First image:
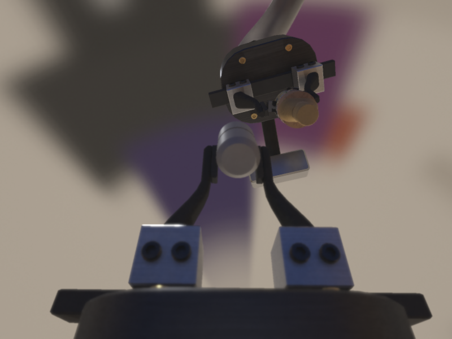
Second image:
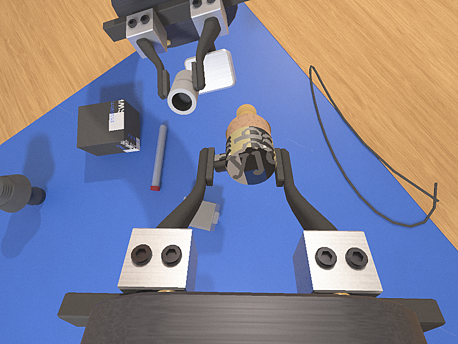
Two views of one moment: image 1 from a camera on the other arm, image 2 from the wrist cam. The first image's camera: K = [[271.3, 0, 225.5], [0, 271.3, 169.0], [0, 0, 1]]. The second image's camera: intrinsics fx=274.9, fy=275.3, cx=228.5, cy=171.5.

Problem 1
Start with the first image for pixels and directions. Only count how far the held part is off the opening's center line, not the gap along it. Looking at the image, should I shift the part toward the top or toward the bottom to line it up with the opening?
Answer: Shift it toward the bottom of the image.
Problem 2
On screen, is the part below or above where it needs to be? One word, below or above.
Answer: above
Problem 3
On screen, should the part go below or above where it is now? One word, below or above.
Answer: below
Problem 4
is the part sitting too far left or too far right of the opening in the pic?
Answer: too far right
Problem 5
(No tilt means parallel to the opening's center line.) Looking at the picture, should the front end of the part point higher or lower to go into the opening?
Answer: lower
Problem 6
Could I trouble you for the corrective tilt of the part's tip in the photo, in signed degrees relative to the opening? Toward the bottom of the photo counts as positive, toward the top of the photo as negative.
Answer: +3°
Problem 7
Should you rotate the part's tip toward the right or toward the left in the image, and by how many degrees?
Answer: Toward the right, 2°
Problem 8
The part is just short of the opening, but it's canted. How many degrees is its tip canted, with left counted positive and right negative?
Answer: +2°
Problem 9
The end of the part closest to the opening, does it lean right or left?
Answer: It leans left.
